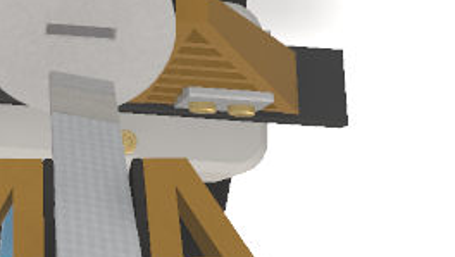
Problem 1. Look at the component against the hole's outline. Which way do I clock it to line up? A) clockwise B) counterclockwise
B

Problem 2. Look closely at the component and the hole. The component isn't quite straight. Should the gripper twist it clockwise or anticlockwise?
anticlockwise

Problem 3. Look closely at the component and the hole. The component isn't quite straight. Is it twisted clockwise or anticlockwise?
clockwise

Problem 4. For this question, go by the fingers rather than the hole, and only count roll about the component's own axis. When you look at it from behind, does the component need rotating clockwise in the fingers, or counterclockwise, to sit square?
counterclockwise

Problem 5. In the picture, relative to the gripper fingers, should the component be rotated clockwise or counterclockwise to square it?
It should be rotated counterclockwise.

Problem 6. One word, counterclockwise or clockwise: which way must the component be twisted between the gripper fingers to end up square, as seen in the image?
counterclockwise

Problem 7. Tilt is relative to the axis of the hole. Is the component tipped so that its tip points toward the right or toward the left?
Its tip points toward the left.

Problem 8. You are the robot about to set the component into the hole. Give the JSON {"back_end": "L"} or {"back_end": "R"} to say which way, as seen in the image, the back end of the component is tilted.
{"back_end": "R"}

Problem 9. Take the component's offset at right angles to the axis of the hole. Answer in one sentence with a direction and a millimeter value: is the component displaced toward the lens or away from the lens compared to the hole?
It is displaced 4 mm away from the lens.

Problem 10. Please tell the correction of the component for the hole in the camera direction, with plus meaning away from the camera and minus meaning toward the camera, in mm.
-4 mm

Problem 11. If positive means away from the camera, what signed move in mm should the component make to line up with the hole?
-4 mm

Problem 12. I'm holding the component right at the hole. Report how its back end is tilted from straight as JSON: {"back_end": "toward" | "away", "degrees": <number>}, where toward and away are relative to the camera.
{"back_end": "toward", "degrees": 4}

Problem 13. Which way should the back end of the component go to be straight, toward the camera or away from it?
Away from the camera, by 4°.

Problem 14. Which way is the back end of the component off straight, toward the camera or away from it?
Toward the camera, by 4°.
